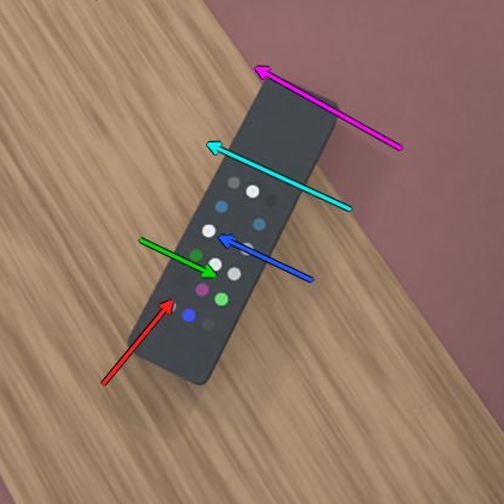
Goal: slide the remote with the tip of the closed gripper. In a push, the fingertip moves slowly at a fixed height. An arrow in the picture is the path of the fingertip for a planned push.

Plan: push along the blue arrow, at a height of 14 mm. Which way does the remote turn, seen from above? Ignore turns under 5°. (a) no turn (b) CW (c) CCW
b

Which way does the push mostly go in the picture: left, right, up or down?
left

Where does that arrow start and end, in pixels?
From (311, 279) to (221, 237)
